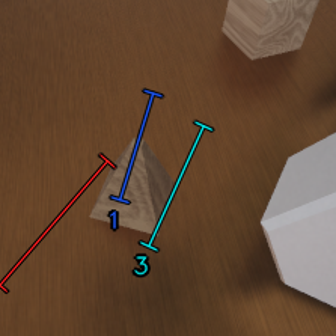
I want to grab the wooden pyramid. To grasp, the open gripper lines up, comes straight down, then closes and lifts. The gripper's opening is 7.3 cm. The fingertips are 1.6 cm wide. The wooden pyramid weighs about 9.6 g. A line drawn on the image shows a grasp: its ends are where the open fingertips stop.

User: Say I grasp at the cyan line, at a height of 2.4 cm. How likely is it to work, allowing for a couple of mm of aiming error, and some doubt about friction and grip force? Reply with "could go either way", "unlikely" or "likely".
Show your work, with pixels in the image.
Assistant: Open fingertips: [148, 246] and [203, 126]
Way in: clear.
Between the pads: nothing. They close 0.4 cm to the side of it.
Answer: unlikely
